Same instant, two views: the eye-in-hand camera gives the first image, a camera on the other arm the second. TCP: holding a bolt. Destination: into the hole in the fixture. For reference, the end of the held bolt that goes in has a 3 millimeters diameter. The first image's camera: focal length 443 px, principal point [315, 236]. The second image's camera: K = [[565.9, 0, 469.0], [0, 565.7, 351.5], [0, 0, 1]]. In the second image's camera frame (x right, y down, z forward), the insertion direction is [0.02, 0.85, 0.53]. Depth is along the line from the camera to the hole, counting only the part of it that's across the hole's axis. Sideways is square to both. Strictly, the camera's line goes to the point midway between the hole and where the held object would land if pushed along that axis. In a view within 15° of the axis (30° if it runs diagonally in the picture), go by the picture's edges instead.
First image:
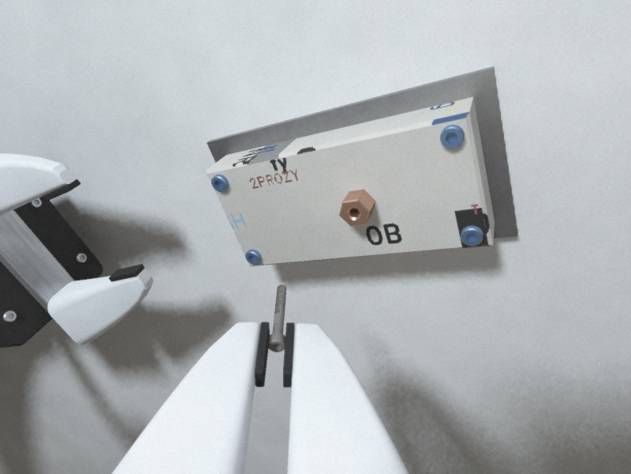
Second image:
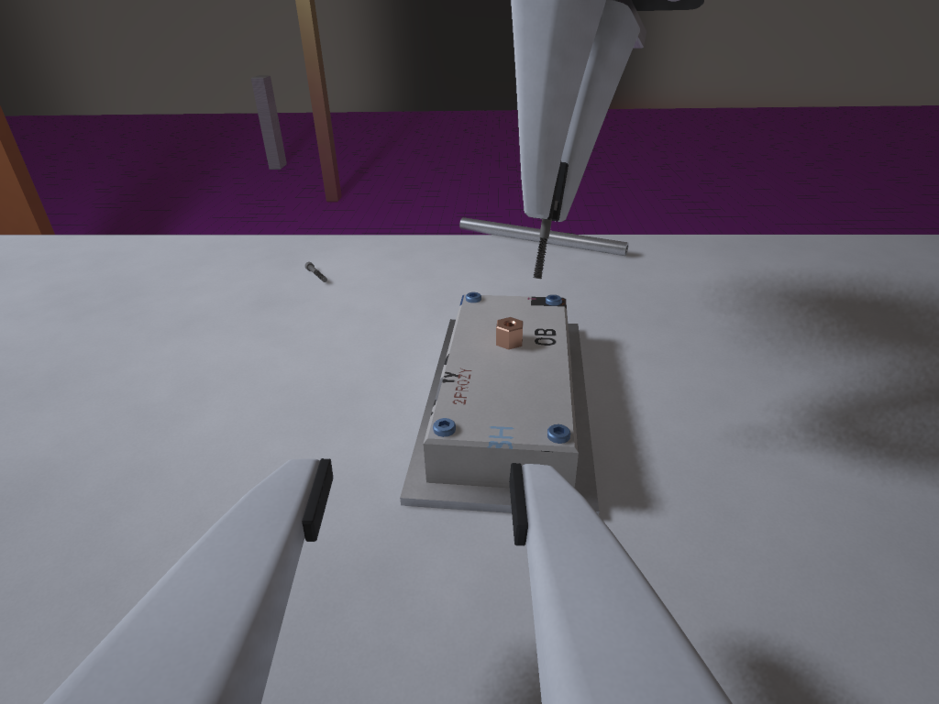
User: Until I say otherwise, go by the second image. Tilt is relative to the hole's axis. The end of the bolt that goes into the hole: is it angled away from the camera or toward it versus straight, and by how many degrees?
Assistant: Toward the camera, 20°

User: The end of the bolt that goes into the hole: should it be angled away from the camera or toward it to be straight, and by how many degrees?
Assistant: Away from the camera, 20°

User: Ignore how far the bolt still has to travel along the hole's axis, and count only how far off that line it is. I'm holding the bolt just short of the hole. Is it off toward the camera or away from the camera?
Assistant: It's off toward the camera.
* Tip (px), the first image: [281, 288]
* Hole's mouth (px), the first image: [353, 213]
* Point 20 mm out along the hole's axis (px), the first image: [334, 246]
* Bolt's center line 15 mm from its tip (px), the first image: [278, 322]
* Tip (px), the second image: [537, 278]
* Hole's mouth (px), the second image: [509, 323]
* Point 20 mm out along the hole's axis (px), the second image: [510, 272]
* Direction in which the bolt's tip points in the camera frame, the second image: [-0.14, 0.96, 0.23]
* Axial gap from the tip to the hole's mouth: 26.8 mm
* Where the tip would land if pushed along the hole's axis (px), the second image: [533, 351]
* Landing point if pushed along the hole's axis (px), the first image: [312, 242]

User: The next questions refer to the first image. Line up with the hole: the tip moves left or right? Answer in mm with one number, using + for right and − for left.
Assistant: 6.7

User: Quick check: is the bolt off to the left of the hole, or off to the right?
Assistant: It's off to the left.
